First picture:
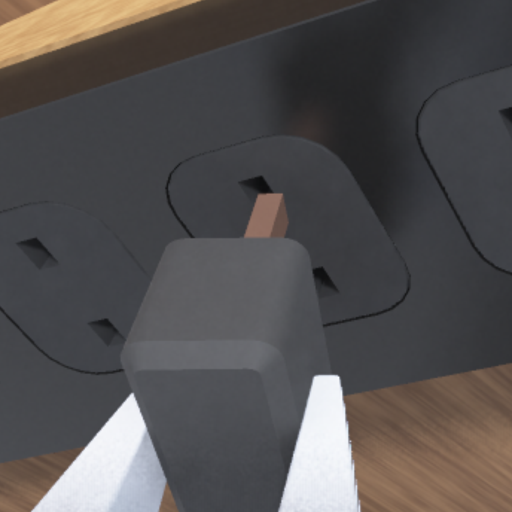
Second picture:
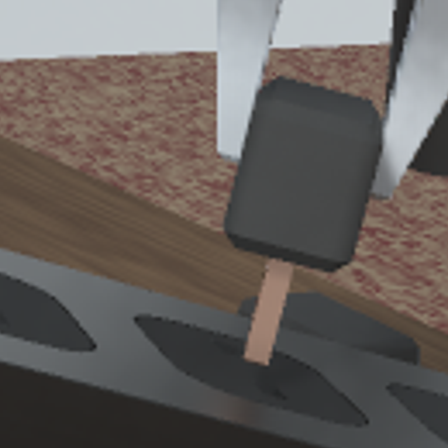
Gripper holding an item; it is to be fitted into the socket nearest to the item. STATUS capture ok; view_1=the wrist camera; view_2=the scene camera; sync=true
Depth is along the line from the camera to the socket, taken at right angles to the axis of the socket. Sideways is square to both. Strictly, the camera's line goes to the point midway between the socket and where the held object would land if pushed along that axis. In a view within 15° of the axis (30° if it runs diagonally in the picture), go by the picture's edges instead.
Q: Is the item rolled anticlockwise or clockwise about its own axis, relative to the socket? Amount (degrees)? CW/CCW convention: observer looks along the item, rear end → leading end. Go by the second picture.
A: clockwise, 21°
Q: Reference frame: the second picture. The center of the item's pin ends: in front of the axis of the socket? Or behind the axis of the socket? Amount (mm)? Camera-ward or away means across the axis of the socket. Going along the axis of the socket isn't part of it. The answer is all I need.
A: in front, 0.1 mm
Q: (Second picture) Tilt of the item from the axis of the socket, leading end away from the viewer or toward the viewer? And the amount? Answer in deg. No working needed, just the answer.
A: 0°
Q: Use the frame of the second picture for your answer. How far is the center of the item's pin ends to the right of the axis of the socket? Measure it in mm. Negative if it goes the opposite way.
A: +0.1
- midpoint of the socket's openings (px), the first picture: [291, 240]
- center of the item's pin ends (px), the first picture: [284, 254]
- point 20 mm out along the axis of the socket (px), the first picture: [257, 324]
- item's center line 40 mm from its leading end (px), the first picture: [229, 452]
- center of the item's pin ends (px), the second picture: [258, 348]
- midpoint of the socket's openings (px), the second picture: [249, 369]
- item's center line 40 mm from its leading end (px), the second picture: [320, 112]
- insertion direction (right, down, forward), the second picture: [-0.34, 0.93, 0.16]
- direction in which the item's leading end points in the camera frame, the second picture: [-0.25, 0.95, 0.16]
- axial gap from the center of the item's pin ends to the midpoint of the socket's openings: 3.8 mm
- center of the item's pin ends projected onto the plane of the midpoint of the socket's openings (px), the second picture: [250, 369]
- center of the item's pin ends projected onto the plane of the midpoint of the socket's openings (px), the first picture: [290, 239]
